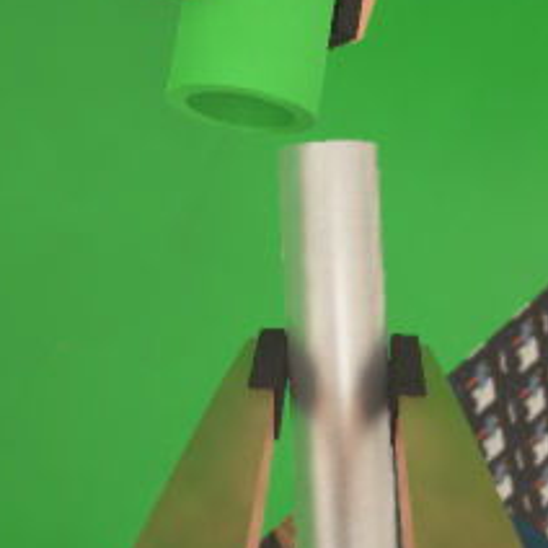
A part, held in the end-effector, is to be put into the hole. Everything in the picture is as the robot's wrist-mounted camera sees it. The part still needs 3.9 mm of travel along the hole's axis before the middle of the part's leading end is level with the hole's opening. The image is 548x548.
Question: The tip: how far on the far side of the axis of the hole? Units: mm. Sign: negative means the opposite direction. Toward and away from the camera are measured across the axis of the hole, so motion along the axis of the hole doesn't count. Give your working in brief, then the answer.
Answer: Tip at (326, 148), hole at (241, 111)
Gap along the axis ≈ 3.9 mm
Pushed straight in, it lands at (329, 128)
Its miss has a component of 2.1 px to the far side
Scale that way ≈ 1.51 px/mm
Offset = 2.1 / 1.51 = 1.4 mm
=> 1.4
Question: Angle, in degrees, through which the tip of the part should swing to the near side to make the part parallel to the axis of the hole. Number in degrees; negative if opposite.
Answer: -7
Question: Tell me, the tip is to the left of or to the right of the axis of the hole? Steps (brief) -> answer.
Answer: Tip at (326, 148), hole at (241, 111)
Gap along the axis ≈ 3.9 mm
Pushed straight in, it lands at (329, 128)
Its miss has a component of 89.9 px right
Scale that way ≈ 5.4 px/mm
Offset = 89.9 / 5.4 = 16.6 mm
=> right
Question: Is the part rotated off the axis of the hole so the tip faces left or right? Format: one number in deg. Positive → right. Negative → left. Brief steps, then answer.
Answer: Tip at (326, 148)
50 mm back along its center line: (340, 417)
If it were straight, that would be at (286, 420)
The difference has a component of 56.1 px right
At about 5.51 px/mm, that's 56.1 / 5.51 = 10.2 mm
Its back end leans asin(10.2 / 50) = 12° that way, so its tip points left
=> -12
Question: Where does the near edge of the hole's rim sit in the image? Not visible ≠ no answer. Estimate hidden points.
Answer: (240, 94)
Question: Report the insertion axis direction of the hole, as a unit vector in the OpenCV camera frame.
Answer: [0.15, -0.98, 0.14]
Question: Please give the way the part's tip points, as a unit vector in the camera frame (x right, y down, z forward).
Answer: [-0.05, -1.00, 0.02]
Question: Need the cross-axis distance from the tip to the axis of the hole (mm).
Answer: 16.7 mm
